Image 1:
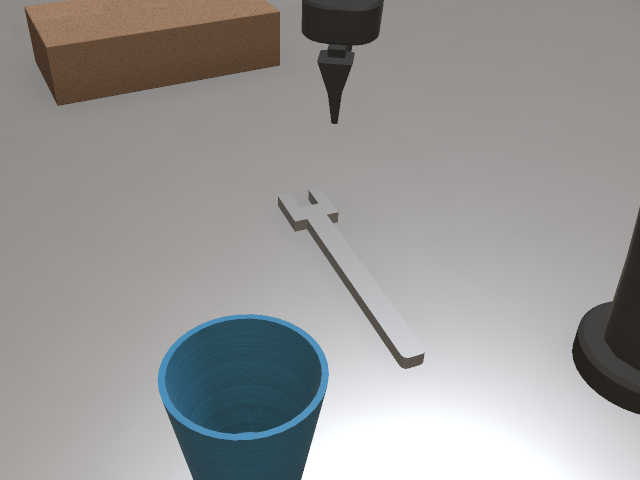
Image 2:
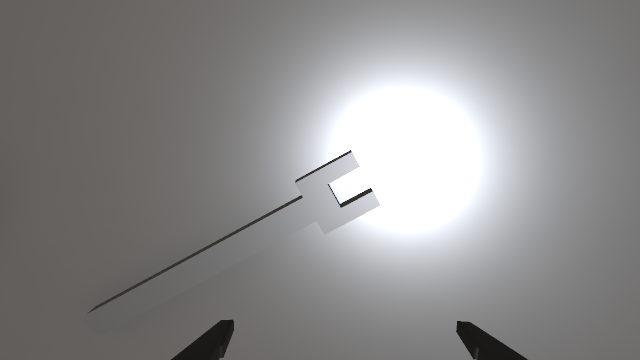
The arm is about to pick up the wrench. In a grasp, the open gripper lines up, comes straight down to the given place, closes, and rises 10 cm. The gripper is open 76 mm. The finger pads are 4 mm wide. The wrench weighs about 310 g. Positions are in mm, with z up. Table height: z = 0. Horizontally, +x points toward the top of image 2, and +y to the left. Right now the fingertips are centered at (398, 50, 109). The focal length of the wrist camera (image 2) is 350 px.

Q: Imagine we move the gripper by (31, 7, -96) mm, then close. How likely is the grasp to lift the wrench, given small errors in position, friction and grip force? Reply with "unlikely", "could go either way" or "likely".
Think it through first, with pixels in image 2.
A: Open fingertips: (258, 181) and (386, 182)
Their height above the table: 12 mm
Way in: clear.
Between the pads: nothing. They close 2 mm short of it.
Answer: unlikely

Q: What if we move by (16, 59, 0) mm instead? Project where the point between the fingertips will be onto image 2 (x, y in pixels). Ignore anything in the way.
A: (167, 281)

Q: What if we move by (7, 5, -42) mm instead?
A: (327, 257)

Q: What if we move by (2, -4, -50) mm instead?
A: (344, 259)

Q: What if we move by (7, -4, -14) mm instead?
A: (354, 285)
